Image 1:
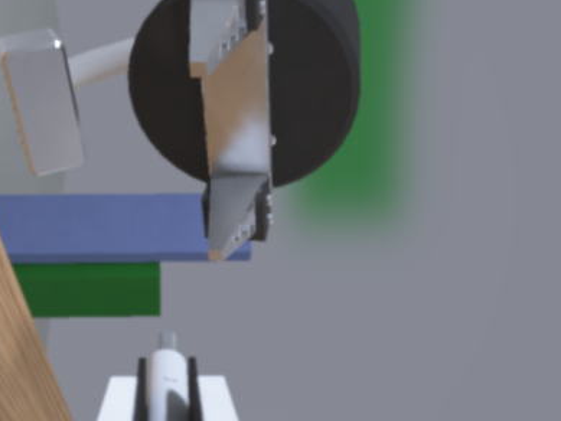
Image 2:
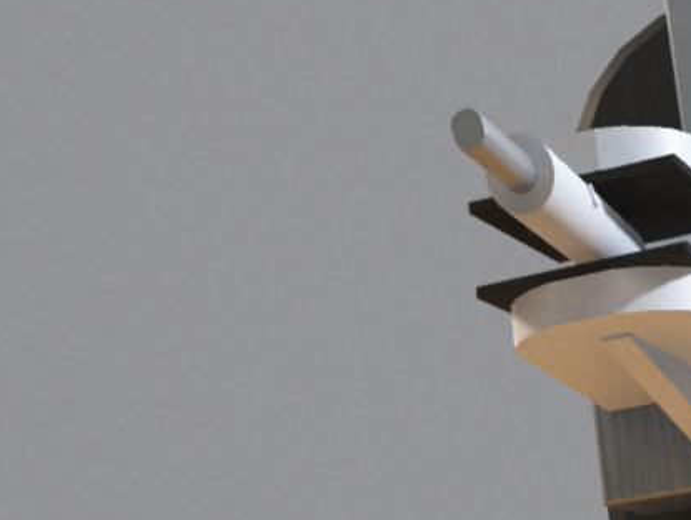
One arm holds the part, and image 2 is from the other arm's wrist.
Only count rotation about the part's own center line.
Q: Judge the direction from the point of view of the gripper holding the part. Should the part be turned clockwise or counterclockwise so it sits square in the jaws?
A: Counterclockwise

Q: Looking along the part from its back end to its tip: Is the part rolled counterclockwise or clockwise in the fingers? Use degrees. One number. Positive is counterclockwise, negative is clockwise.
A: -13

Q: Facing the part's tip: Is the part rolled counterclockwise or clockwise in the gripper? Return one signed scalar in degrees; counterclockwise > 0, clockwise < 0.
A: +13

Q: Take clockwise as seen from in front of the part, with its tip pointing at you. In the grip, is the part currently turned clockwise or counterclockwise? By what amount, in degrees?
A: Counterclockwise, 13 degrees
